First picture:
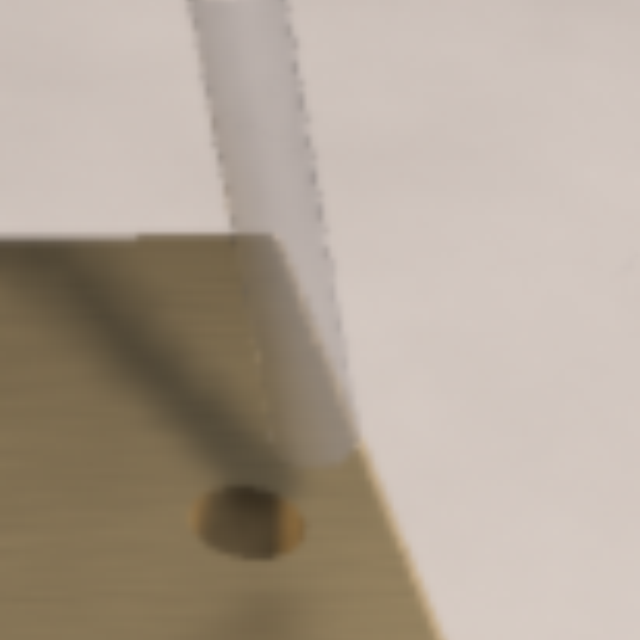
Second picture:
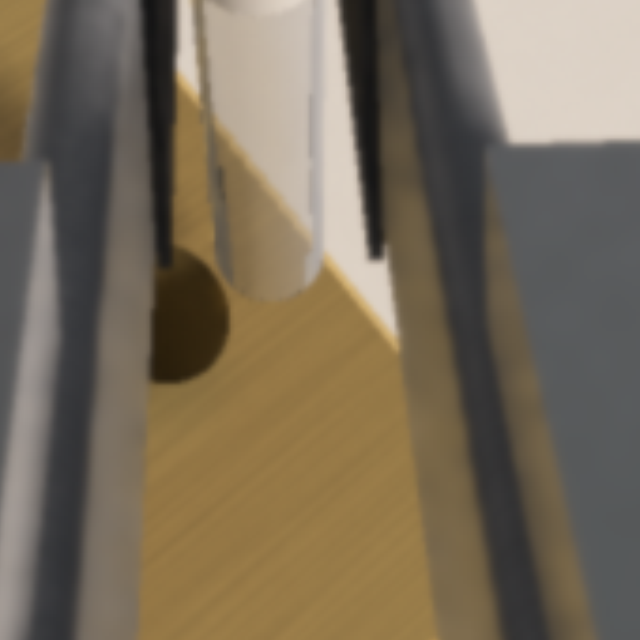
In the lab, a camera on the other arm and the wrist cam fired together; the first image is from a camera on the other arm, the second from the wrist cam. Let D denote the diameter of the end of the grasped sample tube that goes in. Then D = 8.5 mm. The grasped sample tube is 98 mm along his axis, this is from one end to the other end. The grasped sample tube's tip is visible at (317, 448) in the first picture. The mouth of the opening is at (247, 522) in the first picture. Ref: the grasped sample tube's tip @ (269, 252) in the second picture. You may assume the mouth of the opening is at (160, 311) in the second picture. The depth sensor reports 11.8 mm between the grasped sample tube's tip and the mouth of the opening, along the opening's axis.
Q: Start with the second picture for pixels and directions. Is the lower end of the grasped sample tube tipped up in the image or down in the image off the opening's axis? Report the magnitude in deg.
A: 2° up
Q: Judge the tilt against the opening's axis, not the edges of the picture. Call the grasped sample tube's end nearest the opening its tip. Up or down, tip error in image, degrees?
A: Up 2°
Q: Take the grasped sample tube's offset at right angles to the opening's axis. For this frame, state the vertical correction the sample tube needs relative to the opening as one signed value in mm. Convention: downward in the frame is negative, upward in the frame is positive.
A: -0.7 mm
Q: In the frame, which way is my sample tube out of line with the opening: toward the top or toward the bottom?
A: top
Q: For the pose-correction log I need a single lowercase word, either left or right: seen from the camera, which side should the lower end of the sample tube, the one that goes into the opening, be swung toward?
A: left
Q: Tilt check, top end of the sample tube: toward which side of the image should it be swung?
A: Right
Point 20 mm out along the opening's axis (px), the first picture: (277, 363)
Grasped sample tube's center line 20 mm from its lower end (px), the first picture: (285, 267)
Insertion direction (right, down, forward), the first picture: [-0.06, 0.77, 0.63]
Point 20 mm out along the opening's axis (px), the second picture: (232, 209)
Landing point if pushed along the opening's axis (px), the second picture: (225, 310)
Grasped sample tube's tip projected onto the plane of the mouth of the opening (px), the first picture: (299, 540)
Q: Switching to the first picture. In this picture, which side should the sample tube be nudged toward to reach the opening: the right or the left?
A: It should be nudged toward the left.
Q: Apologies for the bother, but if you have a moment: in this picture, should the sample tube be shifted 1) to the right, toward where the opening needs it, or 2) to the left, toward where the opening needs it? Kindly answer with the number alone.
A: 2
